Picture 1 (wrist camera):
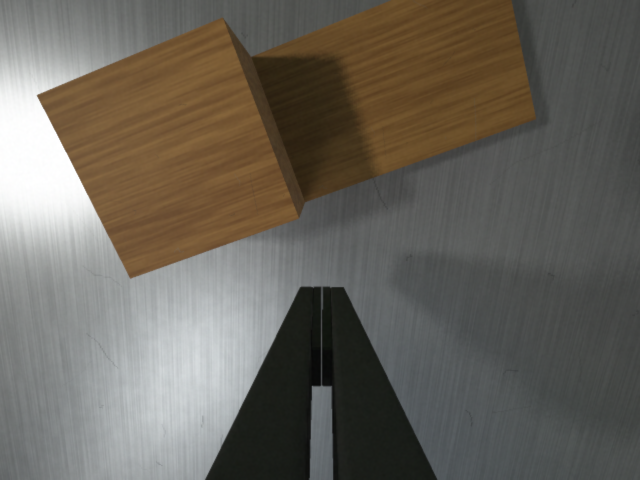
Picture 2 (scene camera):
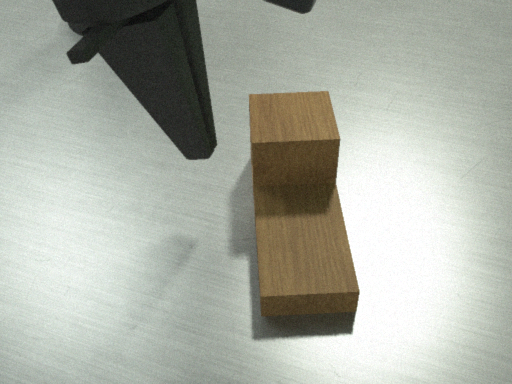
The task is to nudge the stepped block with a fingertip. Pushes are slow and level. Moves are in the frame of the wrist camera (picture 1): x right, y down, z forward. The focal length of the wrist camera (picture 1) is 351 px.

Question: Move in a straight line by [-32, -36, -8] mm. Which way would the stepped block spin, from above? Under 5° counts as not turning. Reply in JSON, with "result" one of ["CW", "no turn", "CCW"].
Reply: {"result": "CW"}

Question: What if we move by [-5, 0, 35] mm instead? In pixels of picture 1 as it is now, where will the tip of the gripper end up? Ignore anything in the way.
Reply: [308, 288]

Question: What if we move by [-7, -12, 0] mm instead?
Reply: [298, 266]
